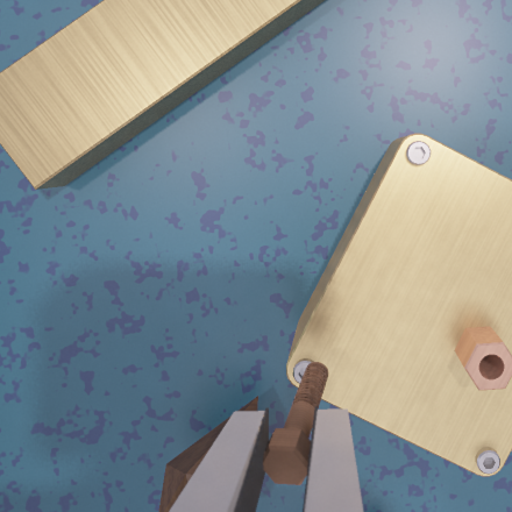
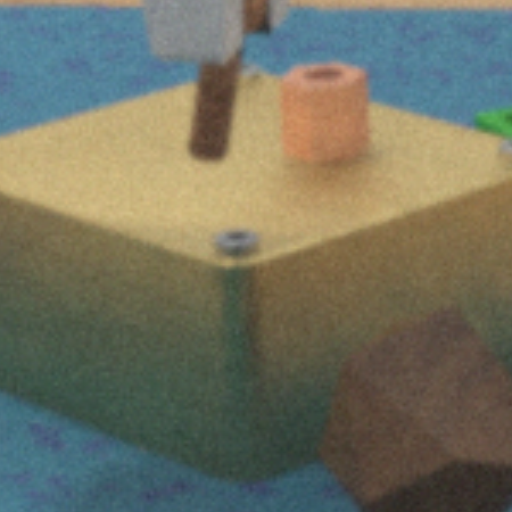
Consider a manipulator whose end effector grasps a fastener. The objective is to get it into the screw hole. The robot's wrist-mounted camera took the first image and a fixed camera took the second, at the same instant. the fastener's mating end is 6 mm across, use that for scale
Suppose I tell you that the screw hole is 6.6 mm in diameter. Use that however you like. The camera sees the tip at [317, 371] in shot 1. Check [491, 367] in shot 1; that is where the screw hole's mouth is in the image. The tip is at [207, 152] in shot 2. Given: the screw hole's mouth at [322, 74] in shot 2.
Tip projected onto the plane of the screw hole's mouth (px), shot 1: [317, 369]
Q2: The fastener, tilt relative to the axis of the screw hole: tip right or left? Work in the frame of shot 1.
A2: Right
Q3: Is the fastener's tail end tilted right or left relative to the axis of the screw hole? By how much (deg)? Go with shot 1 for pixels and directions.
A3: Left, 14°
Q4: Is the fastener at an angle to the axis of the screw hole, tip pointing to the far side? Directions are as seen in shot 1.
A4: No
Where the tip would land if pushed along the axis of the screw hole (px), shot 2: [208, 159]
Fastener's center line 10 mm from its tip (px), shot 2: [216, 93]
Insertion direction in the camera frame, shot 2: [0.05, 0.96, 0.26]
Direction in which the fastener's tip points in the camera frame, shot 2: [-0.14, 0.85, 0.51]
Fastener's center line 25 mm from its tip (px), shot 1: [288, 456]
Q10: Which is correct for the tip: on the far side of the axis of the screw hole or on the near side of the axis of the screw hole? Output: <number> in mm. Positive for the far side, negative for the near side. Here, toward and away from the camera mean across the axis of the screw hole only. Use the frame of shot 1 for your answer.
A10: -12.5
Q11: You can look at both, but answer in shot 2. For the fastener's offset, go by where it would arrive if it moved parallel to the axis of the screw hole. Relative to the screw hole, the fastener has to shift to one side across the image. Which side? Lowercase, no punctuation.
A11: right
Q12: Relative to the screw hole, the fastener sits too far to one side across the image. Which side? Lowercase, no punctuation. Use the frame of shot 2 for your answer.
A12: left
